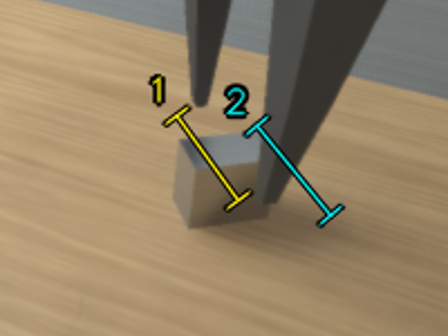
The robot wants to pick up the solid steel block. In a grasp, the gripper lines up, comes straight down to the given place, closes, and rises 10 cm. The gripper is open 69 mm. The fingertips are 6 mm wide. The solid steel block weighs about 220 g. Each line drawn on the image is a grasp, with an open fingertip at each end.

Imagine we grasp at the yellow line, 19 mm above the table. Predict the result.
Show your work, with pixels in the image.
Open fingertips: [176, 115] and [238, 200]
Way in: clear.
The fingers overlap it by 14 mm from their tips.
Width at the pads: 21 mm
Once gripped, the pads press on it head-on.
Weight: about 220 g
Center of mass: [224, 179], 2 mm horizontally from the middle of where it's gripped
The pads can hold that.
Answer: It's held firmly, and lifts cleanly.
